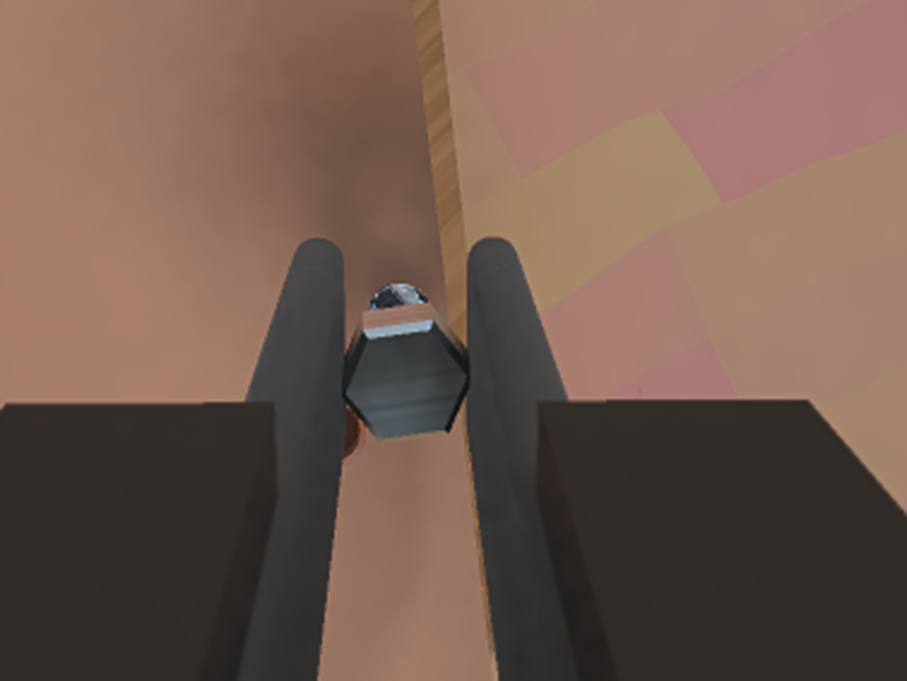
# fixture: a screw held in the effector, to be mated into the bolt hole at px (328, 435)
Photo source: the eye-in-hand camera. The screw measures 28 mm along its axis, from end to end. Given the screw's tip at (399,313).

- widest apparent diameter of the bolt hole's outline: 65 px
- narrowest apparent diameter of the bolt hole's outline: 60 px
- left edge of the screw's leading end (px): (368,313)
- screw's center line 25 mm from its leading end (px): (405,376)
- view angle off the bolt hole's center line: 23 degrees
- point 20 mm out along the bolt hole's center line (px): (323,504)
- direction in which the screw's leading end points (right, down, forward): [-0.03, -0.27, 0.96]
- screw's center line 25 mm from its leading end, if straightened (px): (405,387)
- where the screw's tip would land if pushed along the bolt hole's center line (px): (399,309)

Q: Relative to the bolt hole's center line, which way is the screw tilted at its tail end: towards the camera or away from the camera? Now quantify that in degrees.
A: towards, 3 degrees

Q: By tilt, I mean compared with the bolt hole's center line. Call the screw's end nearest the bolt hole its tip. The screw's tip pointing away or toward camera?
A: away

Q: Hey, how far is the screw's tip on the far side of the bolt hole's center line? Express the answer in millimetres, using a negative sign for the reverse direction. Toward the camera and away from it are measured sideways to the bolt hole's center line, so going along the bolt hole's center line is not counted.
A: -16.8
